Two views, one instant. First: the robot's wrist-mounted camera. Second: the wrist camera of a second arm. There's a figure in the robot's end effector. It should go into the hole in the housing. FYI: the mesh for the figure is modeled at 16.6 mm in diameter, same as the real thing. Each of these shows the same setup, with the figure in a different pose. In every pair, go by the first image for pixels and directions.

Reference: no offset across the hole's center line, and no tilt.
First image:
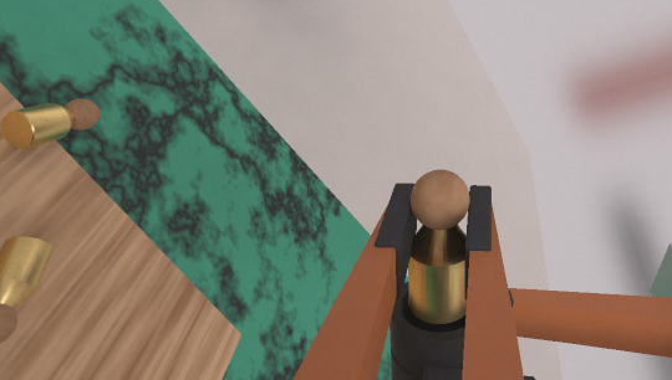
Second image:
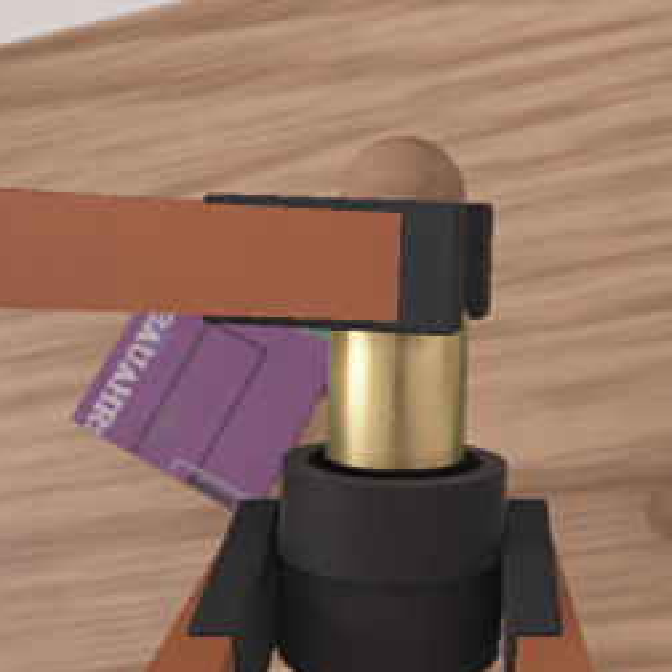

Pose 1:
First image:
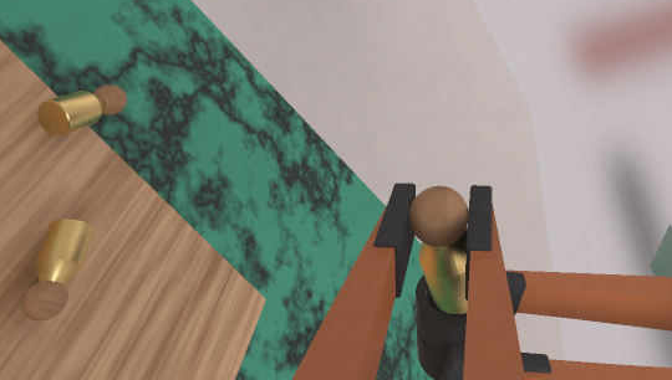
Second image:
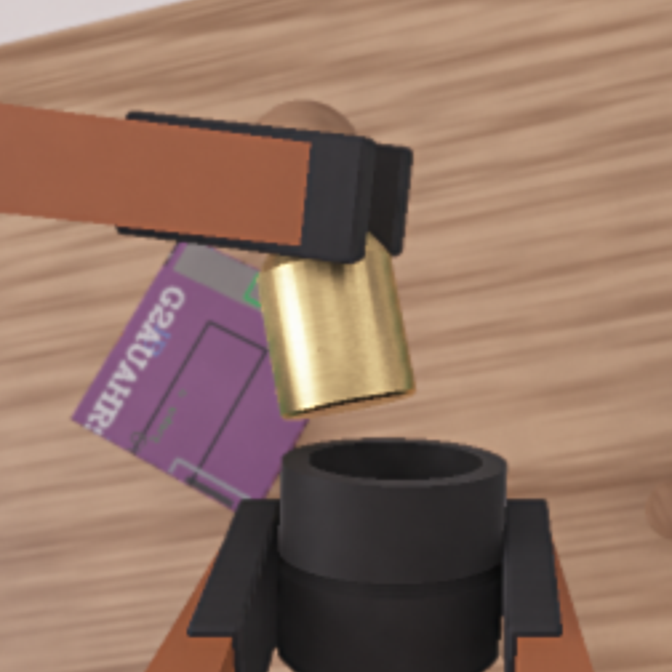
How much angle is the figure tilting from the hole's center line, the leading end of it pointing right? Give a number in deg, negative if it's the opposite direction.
10.3

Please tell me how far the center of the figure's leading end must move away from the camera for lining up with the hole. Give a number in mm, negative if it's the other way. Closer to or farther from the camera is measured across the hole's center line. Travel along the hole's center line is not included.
5.8

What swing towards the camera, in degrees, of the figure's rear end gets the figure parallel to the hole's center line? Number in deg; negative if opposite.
-14.9

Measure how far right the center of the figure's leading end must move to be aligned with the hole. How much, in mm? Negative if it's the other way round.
0.3
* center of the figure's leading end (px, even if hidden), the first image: (460, 288)
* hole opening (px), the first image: (461, 290)

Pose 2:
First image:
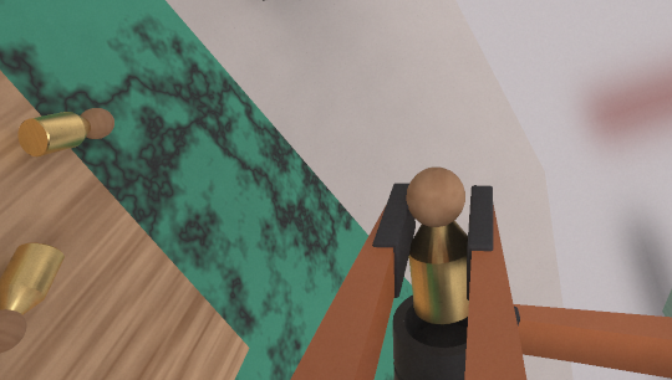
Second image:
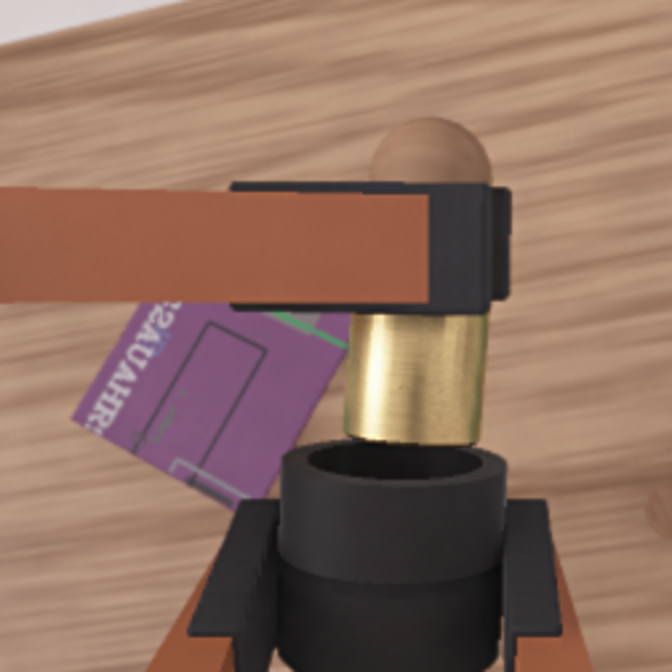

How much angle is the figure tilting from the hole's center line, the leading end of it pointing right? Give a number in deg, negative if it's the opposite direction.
4.8

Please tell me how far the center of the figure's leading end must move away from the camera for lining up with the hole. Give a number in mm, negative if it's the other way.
-1.9

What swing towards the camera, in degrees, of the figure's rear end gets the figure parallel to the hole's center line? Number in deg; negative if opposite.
1.9

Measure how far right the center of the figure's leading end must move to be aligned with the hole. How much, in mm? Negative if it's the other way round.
-0.3
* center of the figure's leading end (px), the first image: (445, 305)
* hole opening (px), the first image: (444, 318)

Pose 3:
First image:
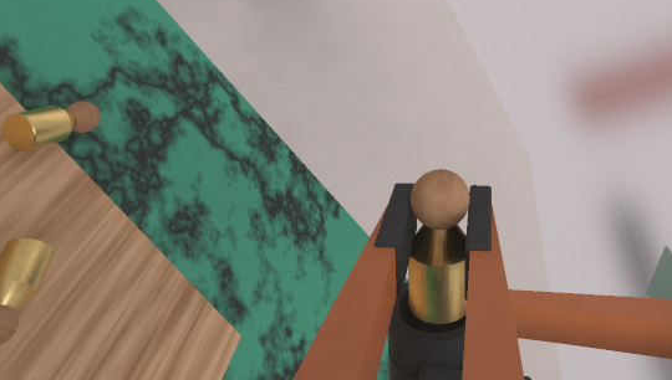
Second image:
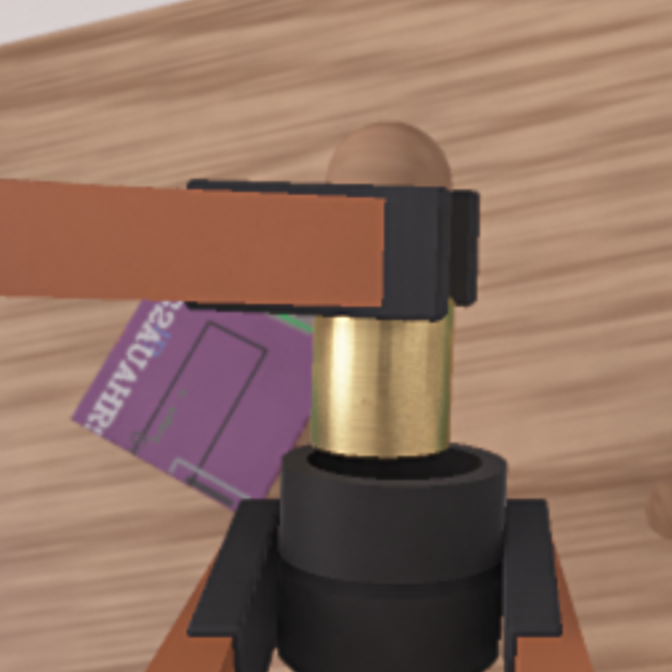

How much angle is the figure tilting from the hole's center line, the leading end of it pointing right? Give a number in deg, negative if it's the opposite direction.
0.0

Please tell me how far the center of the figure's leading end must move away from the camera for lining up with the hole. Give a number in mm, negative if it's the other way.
1.7

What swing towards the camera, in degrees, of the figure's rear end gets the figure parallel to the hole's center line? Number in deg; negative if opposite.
0.2

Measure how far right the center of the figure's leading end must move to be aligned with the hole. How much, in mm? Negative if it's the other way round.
-0.8
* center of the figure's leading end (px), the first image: (440, 303)
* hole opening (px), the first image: (437, 305)

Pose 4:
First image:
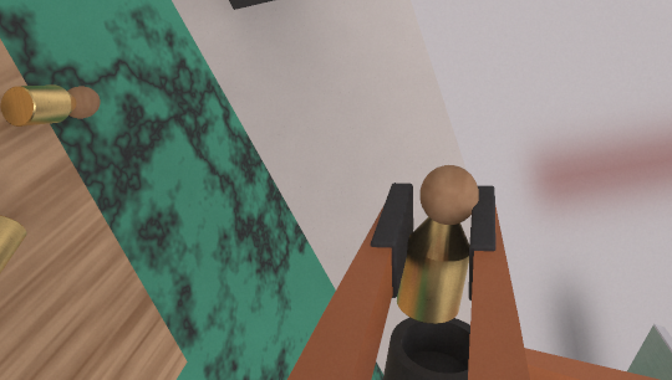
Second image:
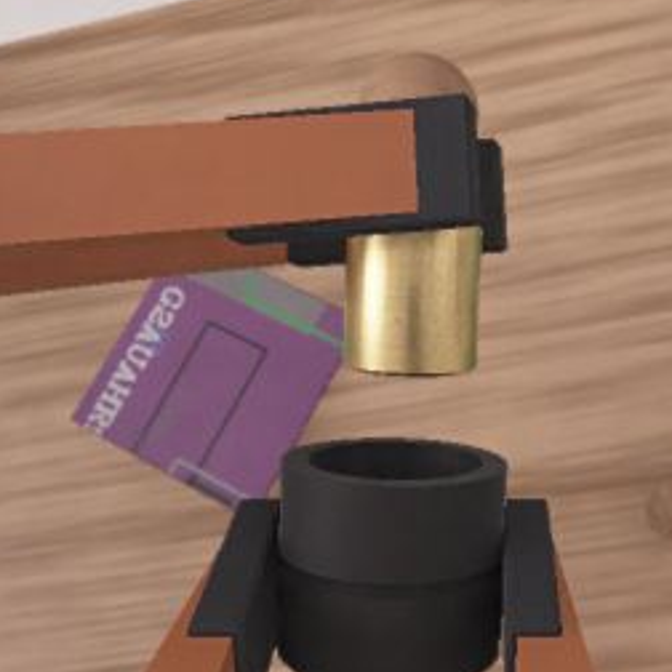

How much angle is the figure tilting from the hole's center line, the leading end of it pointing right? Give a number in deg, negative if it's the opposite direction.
0.0

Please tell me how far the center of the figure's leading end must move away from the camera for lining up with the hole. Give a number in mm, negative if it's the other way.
-0.1

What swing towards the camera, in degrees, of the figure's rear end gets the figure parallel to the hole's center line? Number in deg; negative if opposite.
0.0

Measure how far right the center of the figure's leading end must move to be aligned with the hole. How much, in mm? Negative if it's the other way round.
5.5
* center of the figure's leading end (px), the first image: (427, 305)
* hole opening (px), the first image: (441, 345)
